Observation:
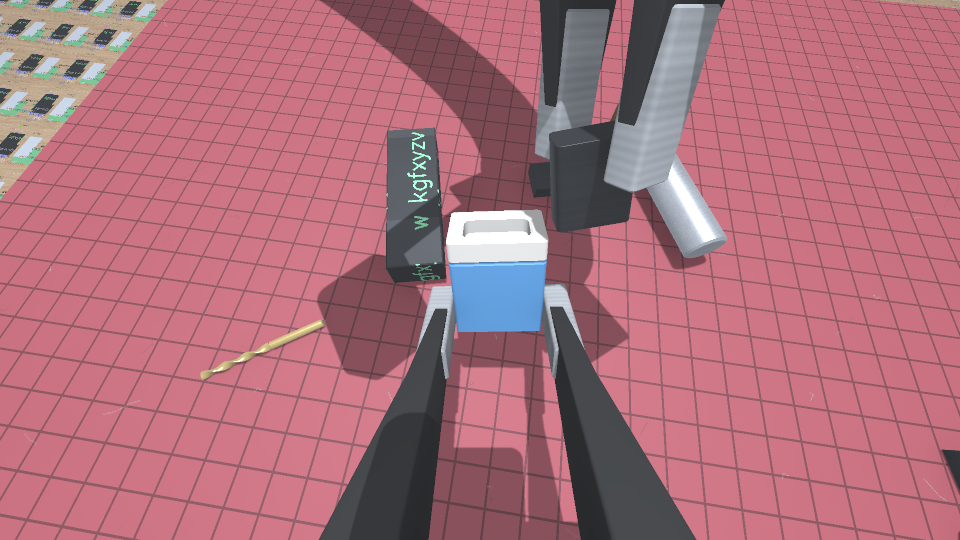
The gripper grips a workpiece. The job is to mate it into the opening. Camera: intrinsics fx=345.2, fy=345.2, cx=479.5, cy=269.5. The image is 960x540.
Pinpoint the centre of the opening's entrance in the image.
(496, 226)

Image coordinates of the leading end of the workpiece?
(588, 218)

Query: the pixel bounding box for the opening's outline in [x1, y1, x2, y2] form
[461, 216, 531, 236]

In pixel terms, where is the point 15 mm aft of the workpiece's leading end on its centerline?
(591, 168)

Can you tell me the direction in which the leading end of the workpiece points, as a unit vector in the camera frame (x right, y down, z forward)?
[0.16, 0.74, 0.66]

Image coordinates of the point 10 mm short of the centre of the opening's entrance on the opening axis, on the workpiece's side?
(495, 197)

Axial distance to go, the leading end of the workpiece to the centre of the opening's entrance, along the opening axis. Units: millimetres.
8 mm

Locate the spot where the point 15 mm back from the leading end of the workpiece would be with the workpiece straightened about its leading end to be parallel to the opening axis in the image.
(597, 166)

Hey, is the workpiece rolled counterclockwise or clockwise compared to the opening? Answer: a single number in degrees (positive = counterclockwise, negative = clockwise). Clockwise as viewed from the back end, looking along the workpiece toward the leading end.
5

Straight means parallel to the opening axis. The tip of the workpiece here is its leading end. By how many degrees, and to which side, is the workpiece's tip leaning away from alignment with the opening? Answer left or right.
6 degrees, right

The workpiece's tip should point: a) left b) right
a

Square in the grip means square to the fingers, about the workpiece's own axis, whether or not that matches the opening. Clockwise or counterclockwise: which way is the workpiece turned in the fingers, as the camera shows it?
clockwise

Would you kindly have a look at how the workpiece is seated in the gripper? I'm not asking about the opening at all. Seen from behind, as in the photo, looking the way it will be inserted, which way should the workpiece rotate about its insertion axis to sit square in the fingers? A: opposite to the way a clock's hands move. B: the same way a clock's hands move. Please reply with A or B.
A

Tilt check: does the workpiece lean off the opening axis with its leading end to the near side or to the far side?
far side

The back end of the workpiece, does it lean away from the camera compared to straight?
No

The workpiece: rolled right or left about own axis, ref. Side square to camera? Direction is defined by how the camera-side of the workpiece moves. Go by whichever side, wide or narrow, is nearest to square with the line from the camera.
right

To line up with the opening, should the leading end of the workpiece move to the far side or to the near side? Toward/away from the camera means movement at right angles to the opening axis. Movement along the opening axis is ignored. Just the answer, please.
far side

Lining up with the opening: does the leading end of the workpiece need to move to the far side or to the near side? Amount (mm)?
6 mm to the far side
